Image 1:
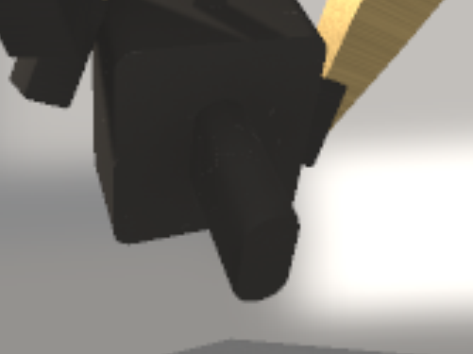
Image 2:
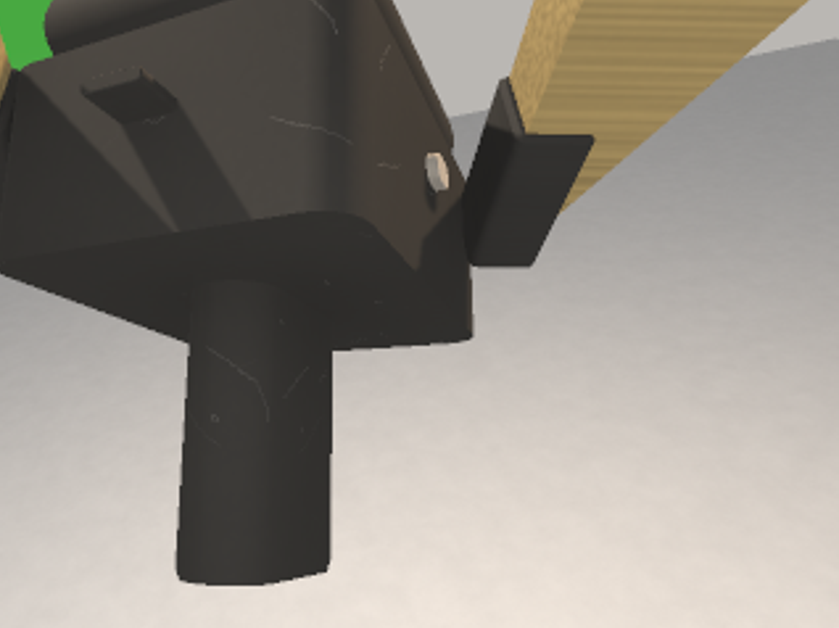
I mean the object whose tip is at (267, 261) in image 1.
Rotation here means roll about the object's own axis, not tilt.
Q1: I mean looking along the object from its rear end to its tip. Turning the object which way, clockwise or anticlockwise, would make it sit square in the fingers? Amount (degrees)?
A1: 27° anticlockwise
